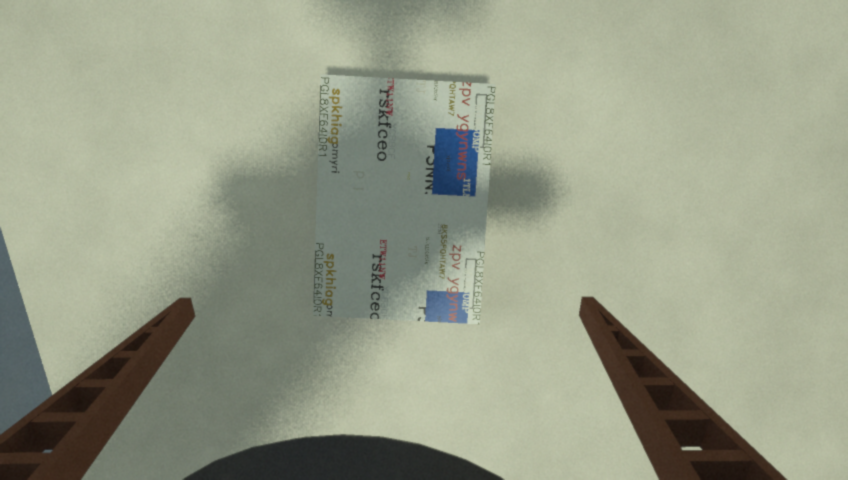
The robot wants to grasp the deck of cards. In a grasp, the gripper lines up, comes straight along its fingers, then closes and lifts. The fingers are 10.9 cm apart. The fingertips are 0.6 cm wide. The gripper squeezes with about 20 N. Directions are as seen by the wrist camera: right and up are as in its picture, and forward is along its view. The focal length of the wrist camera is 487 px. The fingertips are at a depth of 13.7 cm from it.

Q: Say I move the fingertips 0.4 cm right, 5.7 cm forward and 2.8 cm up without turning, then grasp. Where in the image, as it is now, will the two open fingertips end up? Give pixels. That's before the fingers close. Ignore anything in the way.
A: (270, 216) and (543, 215)

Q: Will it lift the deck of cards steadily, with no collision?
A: No
